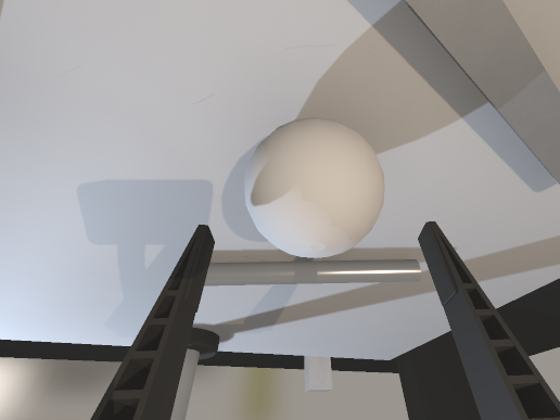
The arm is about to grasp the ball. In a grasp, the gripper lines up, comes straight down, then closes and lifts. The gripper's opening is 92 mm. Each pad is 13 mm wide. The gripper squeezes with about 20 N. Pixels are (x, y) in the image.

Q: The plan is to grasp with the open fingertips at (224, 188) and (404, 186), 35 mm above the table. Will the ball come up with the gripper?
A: Yes.
